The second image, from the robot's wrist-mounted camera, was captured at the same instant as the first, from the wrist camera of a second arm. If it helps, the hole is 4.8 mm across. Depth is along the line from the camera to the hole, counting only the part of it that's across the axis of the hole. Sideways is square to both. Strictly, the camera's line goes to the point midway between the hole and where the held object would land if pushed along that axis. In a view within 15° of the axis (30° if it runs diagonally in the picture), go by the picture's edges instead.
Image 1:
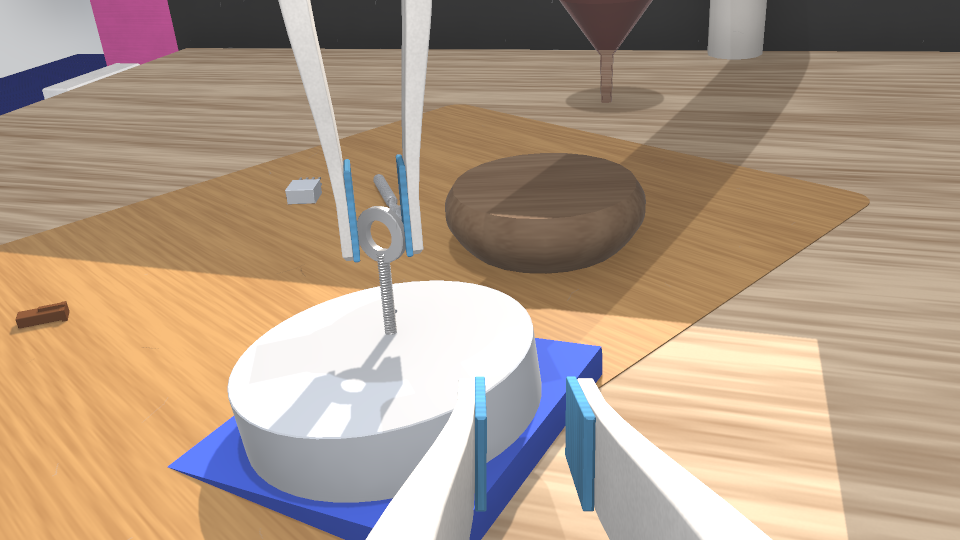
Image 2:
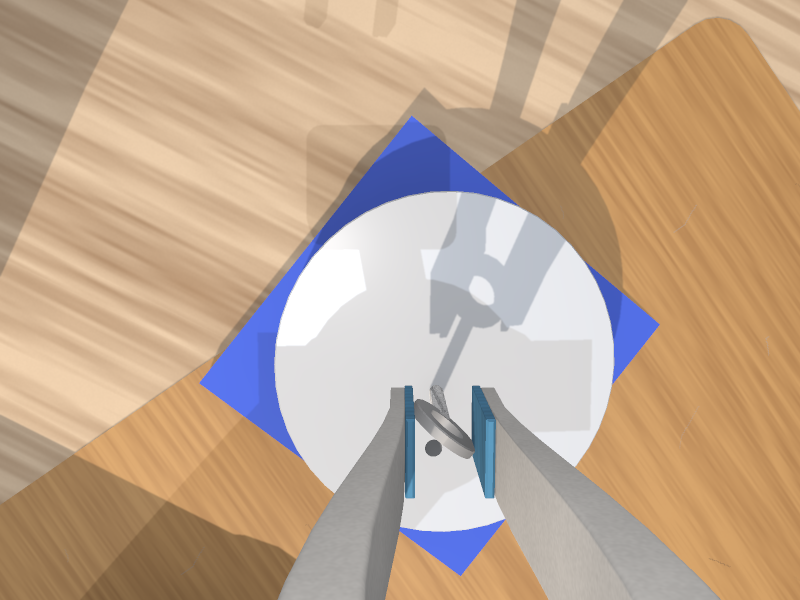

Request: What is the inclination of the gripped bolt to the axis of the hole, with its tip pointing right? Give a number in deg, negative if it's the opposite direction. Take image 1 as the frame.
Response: -6
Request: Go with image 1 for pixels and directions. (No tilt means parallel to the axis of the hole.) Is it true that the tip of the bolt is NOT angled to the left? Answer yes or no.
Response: no
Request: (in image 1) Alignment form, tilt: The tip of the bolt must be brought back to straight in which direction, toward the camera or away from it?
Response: The tip must be brought back 2° away from the camera.
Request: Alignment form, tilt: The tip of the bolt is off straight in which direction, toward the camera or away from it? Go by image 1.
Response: The tip is off straight by 2° toward the camera.
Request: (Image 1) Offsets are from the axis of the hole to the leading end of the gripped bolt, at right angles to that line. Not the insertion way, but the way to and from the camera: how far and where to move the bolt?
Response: 15.6 mm farther from the camera
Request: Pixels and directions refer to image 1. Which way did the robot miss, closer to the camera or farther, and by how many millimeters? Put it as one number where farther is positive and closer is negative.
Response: -15.6 mm
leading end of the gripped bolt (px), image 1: [391, 332]
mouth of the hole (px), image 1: [390, 312]
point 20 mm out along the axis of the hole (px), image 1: [378, 257]
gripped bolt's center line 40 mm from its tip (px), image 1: [378, 210]
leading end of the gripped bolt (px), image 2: [435, 391]
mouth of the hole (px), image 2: [433, 448]
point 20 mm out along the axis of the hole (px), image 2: [446, 471]
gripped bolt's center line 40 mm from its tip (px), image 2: [445, 438]
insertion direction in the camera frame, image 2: [-0.11, -0.08, 0.99]
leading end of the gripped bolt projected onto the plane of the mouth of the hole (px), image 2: [435, 391]
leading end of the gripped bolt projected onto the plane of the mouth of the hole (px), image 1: [391, 333]
